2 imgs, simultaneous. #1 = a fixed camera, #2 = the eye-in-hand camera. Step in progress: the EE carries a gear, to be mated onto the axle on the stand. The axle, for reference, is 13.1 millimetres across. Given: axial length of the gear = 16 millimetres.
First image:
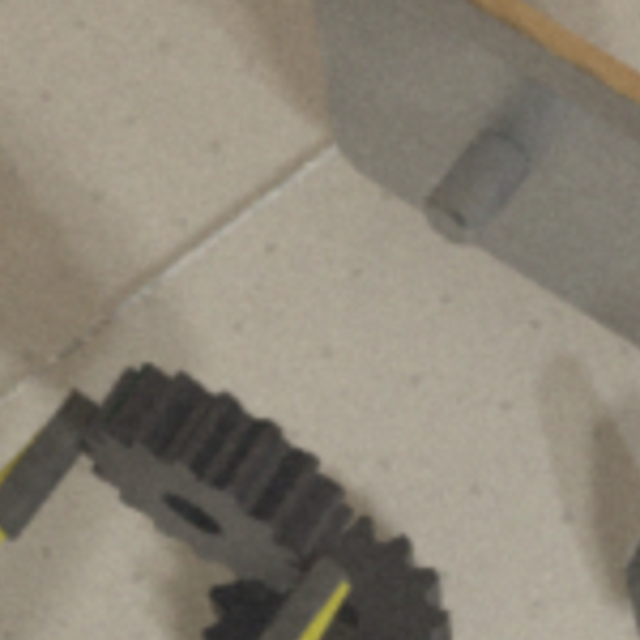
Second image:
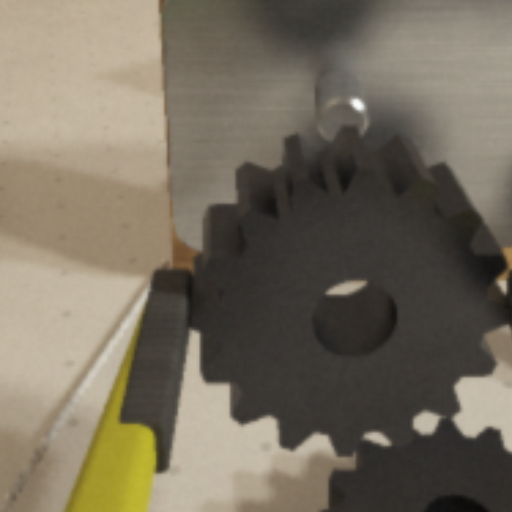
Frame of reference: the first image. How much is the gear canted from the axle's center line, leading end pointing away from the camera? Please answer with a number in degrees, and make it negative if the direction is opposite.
+2
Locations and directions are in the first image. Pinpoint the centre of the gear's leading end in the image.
[238, 446]
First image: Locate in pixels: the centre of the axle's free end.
[446, 226]
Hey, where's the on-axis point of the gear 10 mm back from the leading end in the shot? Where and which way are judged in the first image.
[210, 489]
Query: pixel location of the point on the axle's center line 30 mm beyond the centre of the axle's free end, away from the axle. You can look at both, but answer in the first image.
[355, 340]
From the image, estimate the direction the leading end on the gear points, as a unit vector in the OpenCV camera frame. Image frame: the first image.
[0.50, -0.82, 0.28]
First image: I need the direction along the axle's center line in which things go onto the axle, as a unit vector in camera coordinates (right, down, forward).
[0.58, -0.77, 0.26]
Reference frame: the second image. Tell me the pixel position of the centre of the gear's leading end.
[339, 260]
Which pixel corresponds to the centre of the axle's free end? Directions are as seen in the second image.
[342, 122]
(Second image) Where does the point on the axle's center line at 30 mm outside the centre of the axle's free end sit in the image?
[351, 181]
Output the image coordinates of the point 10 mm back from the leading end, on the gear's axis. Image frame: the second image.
[348, 295]
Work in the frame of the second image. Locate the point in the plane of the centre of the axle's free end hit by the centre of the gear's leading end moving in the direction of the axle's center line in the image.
[325, 118]
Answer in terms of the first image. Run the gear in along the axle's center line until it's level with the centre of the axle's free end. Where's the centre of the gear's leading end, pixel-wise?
[427, 212]
